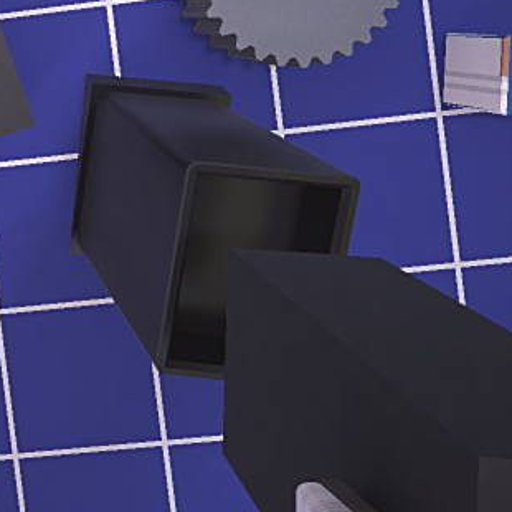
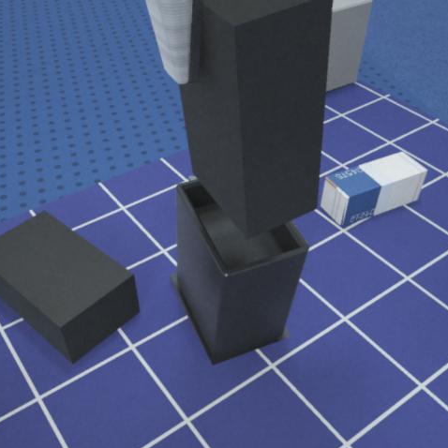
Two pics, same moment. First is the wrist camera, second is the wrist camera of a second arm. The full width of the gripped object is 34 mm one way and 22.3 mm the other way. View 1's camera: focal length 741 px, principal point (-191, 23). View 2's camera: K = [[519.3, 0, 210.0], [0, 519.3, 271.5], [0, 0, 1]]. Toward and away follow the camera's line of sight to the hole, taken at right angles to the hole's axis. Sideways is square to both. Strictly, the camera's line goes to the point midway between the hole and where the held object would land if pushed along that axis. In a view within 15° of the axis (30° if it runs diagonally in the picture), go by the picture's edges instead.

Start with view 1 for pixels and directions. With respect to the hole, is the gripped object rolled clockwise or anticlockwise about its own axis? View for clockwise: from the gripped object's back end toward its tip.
anticlockwise
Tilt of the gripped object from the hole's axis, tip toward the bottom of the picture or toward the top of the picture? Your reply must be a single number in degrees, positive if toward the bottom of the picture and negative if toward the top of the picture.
1
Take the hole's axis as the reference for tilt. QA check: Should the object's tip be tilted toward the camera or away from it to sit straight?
The tip should be tilted 9° toward the camera.
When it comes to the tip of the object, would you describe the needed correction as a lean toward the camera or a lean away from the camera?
Toward
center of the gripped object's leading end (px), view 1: (299, 357)
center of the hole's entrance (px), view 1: (256, 279)
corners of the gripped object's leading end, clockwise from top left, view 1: (228, 247), (380, 257), (373, 469), (222, 452)
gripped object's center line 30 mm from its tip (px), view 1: (418, 472)
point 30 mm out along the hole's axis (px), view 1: (365, 383)
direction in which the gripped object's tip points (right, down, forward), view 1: [0.17, -0.02, 0.99]
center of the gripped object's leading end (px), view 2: (251, 190)
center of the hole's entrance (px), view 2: (240, 215)
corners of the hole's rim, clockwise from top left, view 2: (184, 187), (250, 169), (300, 245), (228, 267)
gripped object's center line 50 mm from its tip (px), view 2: (242, 15)
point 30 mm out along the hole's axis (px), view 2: (249, 140)
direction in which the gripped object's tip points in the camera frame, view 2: [0.10, 0.65, 0.75]
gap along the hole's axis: 1.59 cm
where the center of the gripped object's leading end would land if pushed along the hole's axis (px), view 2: (246, 226)
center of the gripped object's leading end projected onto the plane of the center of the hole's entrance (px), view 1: (249, 305)
